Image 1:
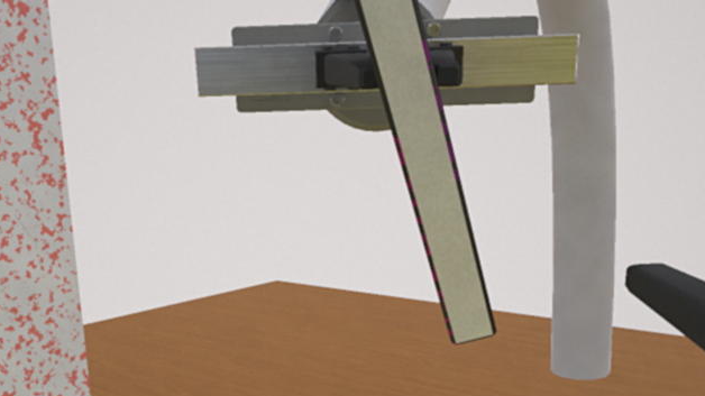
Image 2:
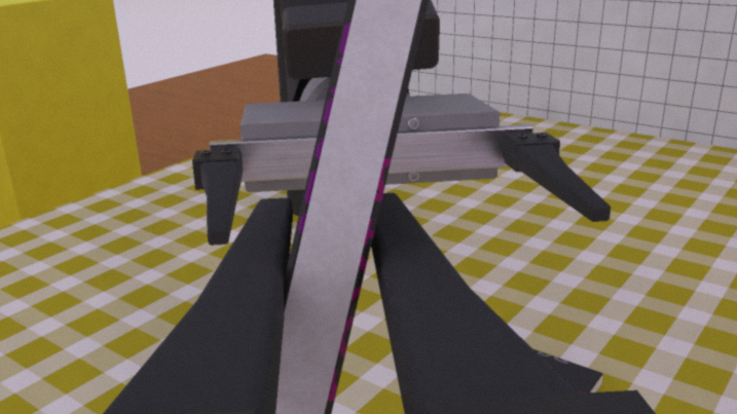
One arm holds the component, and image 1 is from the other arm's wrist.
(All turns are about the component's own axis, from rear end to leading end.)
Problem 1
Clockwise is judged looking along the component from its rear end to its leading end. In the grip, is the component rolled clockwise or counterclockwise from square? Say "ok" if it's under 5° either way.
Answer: Clockwise

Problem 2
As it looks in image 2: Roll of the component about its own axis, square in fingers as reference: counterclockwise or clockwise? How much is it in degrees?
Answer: 15.8° clockwise
